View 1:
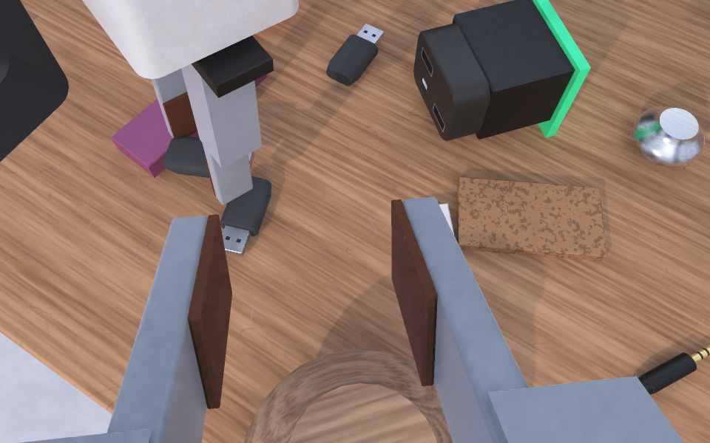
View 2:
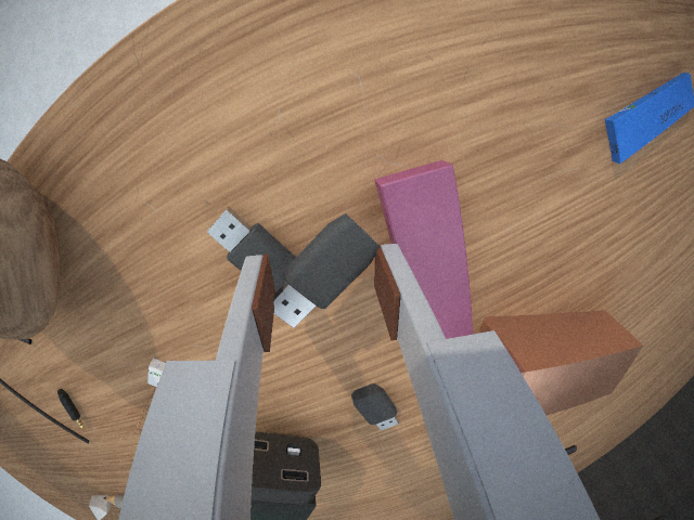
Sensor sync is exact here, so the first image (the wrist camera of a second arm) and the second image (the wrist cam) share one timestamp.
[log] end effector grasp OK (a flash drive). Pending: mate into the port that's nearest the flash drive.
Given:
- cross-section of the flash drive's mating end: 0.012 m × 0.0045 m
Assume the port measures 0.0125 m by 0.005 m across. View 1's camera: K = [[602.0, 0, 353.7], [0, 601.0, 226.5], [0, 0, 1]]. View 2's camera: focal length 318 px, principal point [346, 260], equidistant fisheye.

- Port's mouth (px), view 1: [438, 117]
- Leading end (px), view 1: [250, 163]
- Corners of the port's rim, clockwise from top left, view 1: [434, 104], [444, 124], [442, 130], [433, 110]
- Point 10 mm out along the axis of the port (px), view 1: [419, 122]
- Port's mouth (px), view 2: [255, 444]
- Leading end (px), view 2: [280, 315]
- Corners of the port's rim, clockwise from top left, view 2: [244, 438], [267, 442], [266, 450], [243, 446]
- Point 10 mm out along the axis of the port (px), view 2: [257, 435]
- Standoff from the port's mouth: 92 mm
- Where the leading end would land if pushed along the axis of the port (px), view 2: [254, 450]
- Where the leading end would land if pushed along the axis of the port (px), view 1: [440, 113]

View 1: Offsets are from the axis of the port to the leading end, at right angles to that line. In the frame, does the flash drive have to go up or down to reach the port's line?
It has to go down in the frame.

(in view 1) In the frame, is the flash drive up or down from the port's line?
It's up from the line in the frame.

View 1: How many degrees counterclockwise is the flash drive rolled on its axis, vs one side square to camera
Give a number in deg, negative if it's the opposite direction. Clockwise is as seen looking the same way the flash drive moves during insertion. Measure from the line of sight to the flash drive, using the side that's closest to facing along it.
29

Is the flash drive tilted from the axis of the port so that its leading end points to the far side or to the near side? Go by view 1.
Near side

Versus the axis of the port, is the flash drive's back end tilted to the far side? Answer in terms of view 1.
Yes

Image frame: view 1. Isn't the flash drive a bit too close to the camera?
Yes

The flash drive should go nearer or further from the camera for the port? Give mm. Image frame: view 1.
Further, 3 mm.

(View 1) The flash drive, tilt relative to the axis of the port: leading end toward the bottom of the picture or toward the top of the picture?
Down

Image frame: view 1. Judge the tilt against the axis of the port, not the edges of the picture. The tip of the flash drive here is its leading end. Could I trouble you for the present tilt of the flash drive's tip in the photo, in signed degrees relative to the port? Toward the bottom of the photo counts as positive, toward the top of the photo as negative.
+21°
